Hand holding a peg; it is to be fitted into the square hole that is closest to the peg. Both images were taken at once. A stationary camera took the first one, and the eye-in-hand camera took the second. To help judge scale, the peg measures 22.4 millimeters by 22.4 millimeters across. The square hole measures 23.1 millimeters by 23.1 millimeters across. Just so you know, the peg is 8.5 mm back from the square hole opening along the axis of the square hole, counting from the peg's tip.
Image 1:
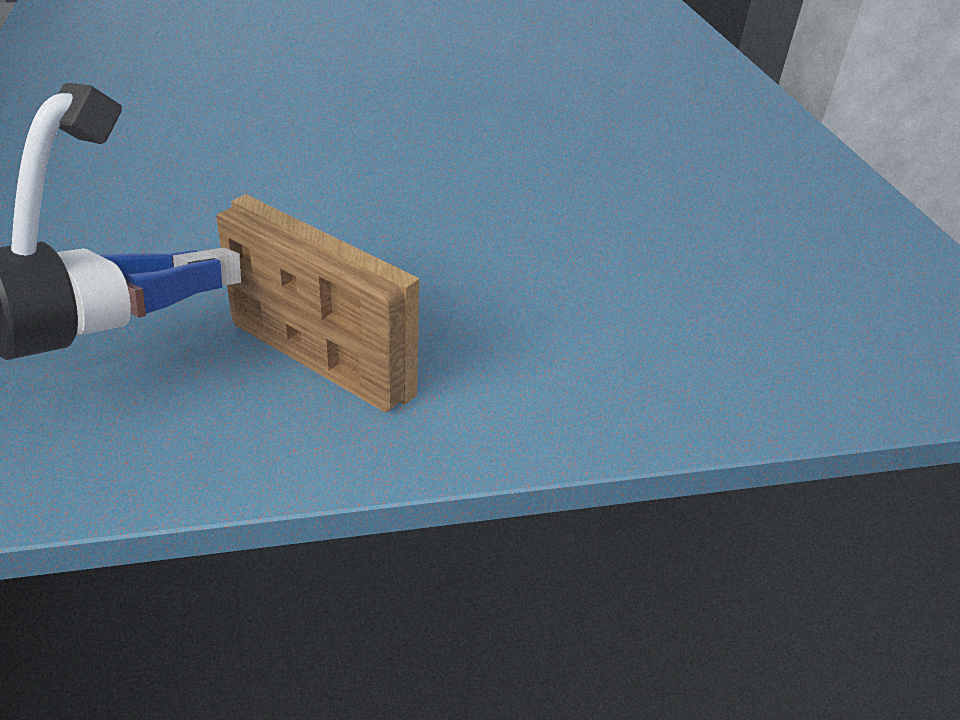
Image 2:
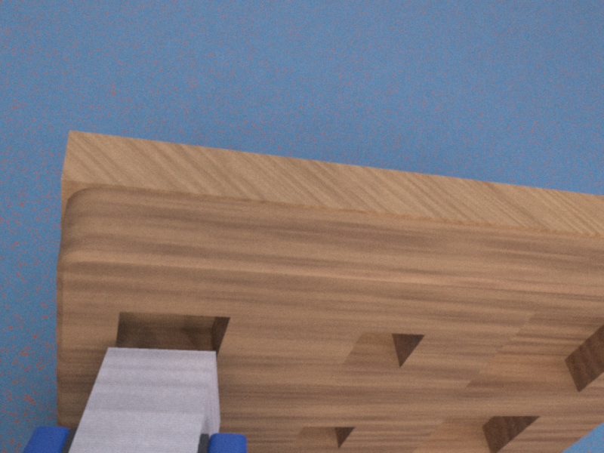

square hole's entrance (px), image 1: (240, 256)
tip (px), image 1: (232, 264)
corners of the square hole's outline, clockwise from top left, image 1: (228, 237), (249, 248), (252, 274), (232, 263)
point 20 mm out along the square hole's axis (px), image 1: (220, 267)
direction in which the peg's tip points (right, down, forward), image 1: [0.72, -0.23, 0.66]
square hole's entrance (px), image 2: (169, 343)
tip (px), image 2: (166, 386)
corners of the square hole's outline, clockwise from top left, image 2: (119, 311), (230, 317), (212, 370), (112, 367)
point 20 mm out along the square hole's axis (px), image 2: (168, 428)
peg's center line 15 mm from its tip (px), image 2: (151, 444)
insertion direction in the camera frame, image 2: [-0.12, -0.75, 0.65]
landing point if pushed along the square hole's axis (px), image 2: (167, 351)
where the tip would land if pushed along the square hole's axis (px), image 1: (241, 260)
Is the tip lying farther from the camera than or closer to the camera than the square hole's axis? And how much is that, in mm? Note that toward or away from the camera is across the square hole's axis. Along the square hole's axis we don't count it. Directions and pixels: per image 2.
farther, 3.8 mm
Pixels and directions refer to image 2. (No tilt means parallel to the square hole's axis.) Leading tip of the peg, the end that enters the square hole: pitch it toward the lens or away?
Toward the lens
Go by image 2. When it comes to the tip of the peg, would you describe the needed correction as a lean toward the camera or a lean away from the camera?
Toward
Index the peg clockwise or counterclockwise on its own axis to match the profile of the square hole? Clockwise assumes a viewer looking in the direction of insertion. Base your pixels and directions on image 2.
clockwise
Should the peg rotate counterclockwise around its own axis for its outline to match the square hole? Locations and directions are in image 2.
no
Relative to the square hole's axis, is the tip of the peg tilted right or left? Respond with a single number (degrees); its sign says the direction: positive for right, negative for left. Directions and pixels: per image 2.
+10
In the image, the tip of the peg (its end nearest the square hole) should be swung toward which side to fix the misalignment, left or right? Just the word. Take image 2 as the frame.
left
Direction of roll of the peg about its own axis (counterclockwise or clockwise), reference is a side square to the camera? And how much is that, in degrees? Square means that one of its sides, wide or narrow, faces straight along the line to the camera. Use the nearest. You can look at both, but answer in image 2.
counterclockwise, 15 deg
